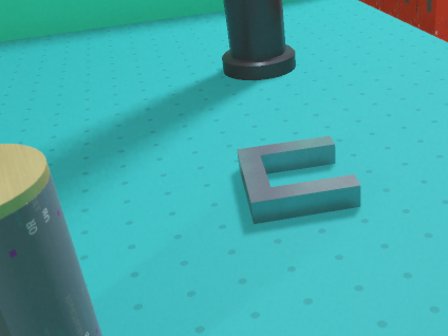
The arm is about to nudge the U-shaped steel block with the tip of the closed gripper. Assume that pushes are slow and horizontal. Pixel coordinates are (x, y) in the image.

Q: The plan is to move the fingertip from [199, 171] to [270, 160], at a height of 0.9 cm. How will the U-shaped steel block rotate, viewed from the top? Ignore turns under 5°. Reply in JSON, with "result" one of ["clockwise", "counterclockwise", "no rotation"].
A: {"result": "clockwise"}
